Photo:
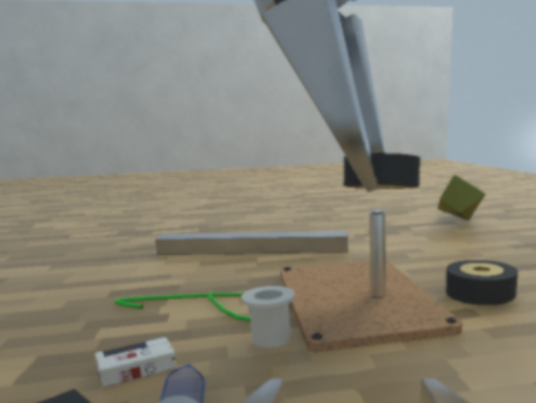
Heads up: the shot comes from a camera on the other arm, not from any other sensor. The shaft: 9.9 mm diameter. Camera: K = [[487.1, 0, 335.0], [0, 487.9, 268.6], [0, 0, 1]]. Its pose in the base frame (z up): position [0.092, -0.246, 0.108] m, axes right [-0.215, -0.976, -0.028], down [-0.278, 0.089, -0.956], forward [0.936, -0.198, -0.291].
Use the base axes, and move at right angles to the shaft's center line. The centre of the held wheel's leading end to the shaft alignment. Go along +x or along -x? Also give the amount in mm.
Can't tell exactly from this view: probably between 8 mm -x and 3 mm +x. A closer look or another angle would help.

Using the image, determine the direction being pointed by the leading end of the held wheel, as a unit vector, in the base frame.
[-0.17, 0.08, -0.98]

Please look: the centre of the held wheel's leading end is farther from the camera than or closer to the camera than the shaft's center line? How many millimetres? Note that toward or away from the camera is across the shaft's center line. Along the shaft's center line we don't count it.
Can't tell exactly from this view: probably between 7 mm closer and 12 mm farther. I'd look again from closer, or from another side.

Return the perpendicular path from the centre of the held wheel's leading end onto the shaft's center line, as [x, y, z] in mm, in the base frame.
[-0.7, 2.3, 0.0]

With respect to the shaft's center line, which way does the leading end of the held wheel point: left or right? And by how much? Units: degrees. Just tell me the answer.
2° left

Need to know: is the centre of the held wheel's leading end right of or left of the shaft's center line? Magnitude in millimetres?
2 mm right

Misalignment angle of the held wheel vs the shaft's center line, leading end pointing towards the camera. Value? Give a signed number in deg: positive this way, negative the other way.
11

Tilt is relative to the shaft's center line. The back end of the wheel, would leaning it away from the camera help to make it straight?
No
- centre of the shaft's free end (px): (377, 210)
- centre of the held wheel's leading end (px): (381, 187)
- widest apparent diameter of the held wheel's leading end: 77 px
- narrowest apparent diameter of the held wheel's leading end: 5 px
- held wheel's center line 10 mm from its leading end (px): (381, 169)
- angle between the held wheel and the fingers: 23°
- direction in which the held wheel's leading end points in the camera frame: [-0.02, 0.99, 0.11]
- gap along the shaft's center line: 13 mm
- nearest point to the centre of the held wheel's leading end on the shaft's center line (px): (377, 187)
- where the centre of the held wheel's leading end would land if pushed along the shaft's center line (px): (381, 210)
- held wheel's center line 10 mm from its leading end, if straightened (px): (381, 169)
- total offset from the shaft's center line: 2 mm
